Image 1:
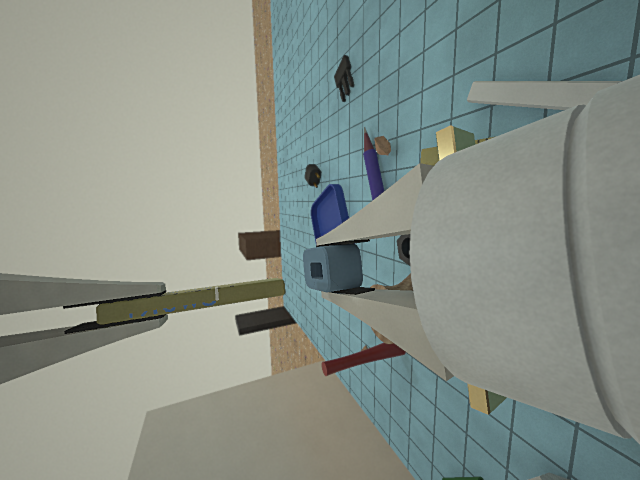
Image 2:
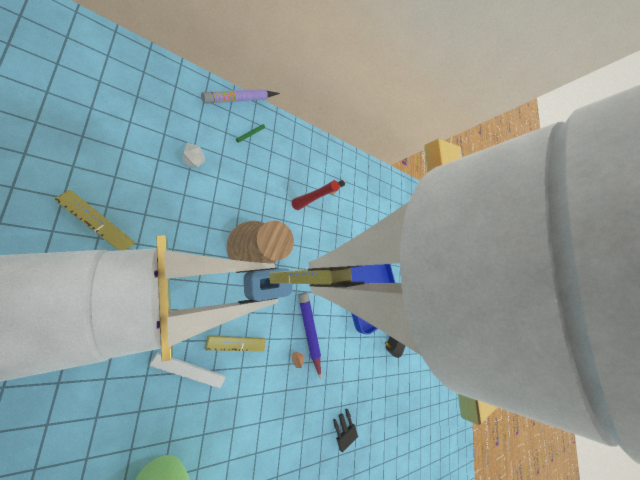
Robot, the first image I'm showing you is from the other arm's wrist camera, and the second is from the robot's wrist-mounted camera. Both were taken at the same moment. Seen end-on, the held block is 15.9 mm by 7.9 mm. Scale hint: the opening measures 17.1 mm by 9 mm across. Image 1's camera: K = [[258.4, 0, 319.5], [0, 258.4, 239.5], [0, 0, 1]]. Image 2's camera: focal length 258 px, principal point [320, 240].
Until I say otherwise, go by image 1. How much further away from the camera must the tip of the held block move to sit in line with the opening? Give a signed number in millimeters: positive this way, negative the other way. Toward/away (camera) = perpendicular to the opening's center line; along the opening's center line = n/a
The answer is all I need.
0.8
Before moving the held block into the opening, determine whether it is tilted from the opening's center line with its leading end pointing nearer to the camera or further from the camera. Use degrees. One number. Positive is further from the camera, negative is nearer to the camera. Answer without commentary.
-1
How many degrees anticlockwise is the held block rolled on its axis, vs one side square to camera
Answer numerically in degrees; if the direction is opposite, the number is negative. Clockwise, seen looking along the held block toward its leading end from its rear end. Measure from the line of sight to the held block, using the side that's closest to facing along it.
-6
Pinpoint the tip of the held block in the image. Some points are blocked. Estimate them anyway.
[281, 285]
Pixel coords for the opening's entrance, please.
[316, 270]
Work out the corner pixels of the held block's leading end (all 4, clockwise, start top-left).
[278, 279], [284, 280], [285, 293], [279, 290]
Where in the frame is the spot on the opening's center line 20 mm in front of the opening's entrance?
[280, 275]
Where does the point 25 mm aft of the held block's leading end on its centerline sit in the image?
[230, 293]
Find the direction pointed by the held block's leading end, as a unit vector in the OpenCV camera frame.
[0.92, -0.08, 0.38]
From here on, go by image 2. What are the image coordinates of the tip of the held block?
[278, 277]
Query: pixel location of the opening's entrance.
[269, 283]
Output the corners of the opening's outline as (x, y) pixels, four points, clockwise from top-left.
[259, 279], [278, 276], [279, 287], [260, 290]
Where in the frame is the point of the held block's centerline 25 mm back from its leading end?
[295, 276]
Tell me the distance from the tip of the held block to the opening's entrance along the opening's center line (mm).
20.3 mm
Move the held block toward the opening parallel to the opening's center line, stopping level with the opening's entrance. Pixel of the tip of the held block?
[267, 277]
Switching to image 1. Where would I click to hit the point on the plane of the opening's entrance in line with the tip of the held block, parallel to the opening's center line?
[318, 280]
